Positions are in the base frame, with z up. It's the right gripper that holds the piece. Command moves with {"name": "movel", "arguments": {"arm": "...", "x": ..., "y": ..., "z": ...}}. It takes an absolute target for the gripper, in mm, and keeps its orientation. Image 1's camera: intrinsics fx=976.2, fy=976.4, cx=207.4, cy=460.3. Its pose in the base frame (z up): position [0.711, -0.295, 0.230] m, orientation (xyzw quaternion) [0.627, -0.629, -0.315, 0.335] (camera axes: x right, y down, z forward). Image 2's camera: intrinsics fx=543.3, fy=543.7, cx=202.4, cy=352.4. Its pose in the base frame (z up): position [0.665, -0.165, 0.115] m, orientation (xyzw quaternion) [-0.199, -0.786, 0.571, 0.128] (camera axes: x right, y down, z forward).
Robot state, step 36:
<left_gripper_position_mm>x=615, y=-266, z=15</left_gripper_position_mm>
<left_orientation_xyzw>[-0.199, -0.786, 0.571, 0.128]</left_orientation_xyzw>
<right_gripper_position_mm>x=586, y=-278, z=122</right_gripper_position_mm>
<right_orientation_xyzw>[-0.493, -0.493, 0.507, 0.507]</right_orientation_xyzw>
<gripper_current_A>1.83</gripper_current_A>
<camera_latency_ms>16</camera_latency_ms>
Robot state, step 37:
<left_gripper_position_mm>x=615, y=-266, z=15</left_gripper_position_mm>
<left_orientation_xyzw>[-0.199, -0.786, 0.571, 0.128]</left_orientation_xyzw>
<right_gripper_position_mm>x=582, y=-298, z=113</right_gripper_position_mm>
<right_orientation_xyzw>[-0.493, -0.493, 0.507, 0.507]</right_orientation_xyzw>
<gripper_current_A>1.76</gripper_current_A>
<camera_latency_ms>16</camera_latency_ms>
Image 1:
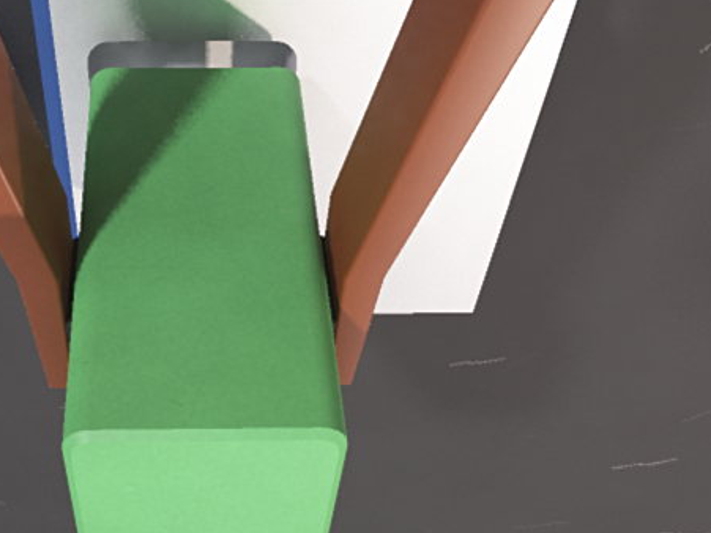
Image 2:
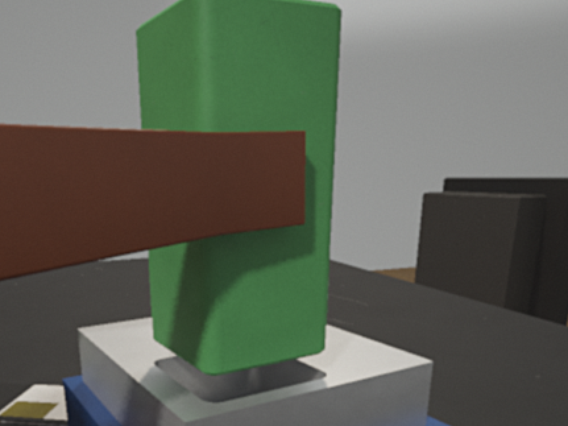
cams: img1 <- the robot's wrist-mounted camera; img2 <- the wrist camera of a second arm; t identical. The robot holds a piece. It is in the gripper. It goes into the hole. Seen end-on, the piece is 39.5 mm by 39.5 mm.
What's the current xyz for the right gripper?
x=582, y=-298, z=113
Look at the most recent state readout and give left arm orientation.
[-0.199, -0.786, 0.571, 0.128]
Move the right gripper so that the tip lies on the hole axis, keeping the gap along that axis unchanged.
{"name": "movel", "arguments": {"arm": "right", "x": 582, "y": -298, "z": 113}}
